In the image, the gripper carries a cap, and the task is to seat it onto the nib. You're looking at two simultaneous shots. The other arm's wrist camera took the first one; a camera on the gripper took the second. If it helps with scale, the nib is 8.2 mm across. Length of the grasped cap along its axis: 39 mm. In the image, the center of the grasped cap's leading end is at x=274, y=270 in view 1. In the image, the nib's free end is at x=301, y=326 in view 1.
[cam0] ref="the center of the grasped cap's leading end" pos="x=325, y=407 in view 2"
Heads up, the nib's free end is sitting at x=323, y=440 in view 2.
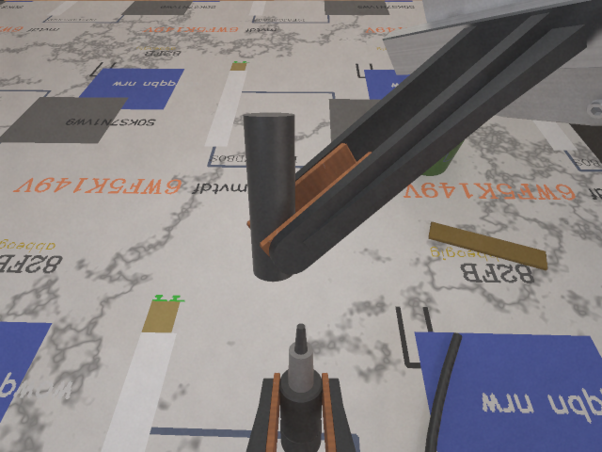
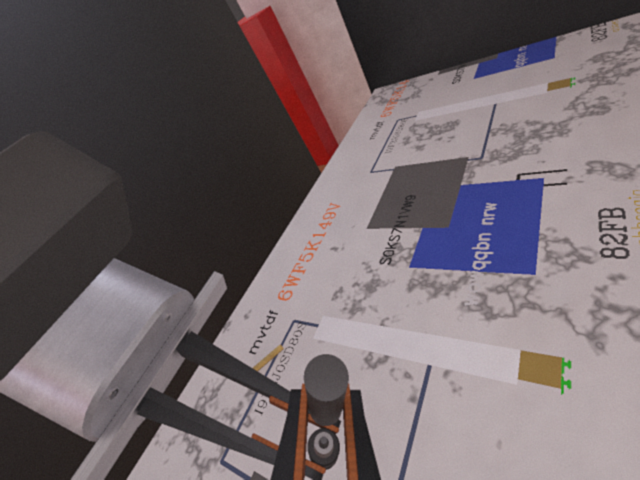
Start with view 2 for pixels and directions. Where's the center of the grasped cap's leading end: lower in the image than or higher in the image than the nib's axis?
Higher
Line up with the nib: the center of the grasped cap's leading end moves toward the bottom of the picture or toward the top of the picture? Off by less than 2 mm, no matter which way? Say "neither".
Down
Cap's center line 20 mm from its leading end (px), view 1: x=271, y=197
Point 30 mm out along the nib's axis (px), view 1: x=301, y=233
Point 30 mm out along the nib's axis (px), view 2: x=323, y=427
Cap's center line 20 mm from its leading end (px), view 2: x=325, y=394
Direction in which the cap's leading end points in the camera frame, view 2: [0.01, 0.59, 0.81]
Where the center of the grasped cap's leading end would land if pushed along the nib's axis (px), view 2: x=325, y=418
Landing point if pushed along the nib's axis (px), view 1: x=276, y=331
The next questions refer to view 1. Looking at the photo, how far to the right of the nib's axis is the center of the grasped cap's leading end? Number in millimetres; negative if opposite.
-7
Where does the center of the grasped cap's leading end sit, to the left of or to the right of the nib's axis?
Left
